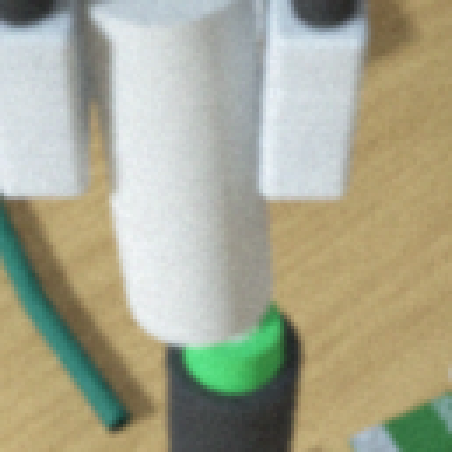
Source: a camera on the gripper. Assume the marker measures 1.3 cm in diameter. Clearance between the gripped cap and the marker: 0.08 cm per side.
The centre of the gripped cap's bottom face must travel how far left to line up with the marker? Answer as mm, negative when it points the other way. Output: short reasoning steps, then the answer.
Lower end at (201, 290), marker at (236, 298)
Gap along the axis ≈ 12.5 mm
Pushed straight on, it lands at (200, 345)
Its miss has a component of 34.6 px left
Scale that way ≈ 7.95 px/mm
Offset = 34.6 / 7.95 = 4.4 mm
So: -4.4
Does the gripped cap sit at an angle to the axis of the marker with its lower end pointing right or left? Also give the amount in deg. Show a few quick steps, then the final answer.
Lower end at (201, 290)
30 mm back along its center line: (179, 107)
If it were straight, that would be at (202, 129)
The difference has a component of 23.9 px left
At about 9.74 px/mm, that's 23.9 / 9.74 = 2.5 mm
Its back end leans asin(2.5 / 30) = 5° that way, so its lower end points right
So: Right, 5 degrees
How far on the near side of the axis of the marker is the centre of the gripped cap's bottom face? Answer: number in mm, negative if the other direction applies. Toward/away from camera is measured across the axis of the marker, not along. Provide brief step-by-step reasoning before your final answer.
Lower end at (201, 290), marker at (236, 298)
Gap along the axis ≈ 12.5 mm
Pushed straight on, it lands at (200, 345)
Its miss has a component of 47.1 px to the near side
Scale that way ≈ 6.75 px/mm
Offset = 47.1 / 6.75 = 7.0 mm
So: 7.0
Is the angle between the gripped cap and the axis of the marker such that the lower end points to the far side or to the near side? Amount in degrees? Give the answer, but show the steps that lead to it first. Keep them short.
If it were straight, the gripped cap would be seen about 33° from end-on
It's seen about 39° from end-on
Its back end leans 39 - 33 = 6° to the far side, so its lower end points to the near side
So: Near side, 6 degrees
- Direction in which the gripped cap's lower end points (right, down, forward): [0.05, 0.60, 0.80]
